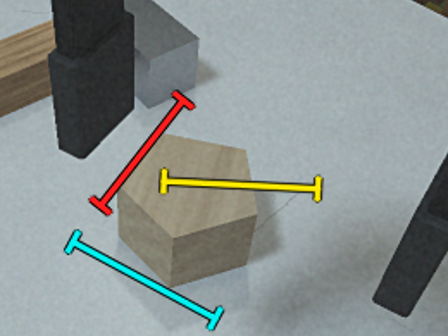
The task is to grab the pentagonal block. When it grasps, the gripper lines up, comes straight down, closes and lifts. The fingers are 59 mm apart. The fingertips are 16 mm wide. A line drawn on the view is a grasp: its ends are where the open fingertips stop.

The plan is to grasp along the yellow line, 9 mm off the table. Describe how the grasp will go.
A finger hits the pentagonal block on the way in.
